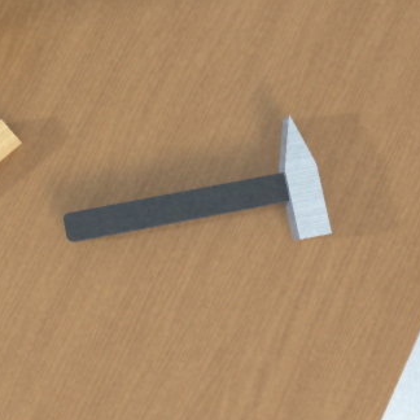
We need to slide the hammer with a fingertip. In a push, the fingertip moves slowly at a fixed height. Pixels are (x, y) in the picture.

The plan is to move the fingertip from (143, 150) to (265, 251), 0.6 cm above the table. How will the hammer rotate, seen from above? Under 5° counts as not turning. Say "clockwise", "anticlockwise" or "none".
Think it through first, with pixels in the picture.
In the picture, it goes mostly right.
The center of mass is at (287, 190).
The push's line passes below the center of mass.
Pushing right, below the center of mass, turns it counterclockwise.
Answer: anticlockwise
